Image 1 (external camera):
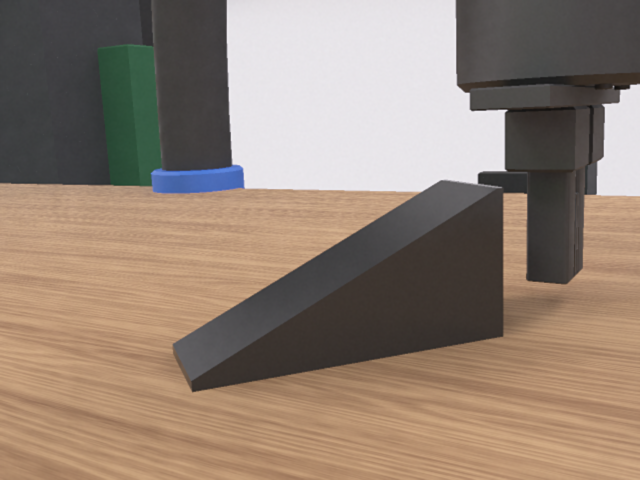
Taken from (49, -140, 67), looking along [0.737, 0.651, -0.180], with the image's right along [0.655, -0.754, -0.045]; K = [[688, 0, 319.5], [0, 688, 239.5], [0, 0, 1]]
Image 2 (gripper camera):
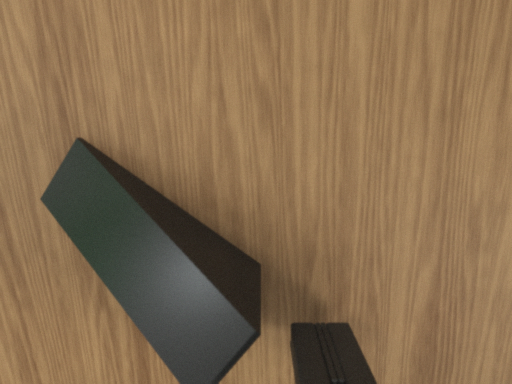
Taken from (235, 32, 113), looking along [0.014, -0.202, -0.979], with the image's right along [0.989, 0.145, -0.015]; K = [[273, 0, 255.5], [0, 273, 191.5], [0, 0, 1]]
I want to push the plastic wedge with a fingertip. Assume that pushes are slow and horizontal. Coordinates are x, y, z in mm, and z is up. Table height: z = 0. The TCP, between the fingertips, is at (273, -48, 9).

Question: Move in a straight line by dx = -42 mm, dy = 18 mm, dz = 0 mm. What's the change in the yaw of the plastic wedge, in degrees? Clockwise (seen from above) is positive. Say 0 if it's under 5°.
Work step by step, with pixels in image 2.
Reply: The push goes from (319, 335) to (228, 285).
In image 2, it goes mostly left.
The center of mass is at (169, 264). Projected to the push's height, it's at (174, 257).
The push's line passes through the center of mass.
Pushing left, through the center of mass, slides it with almost no turn.
Answer: 0
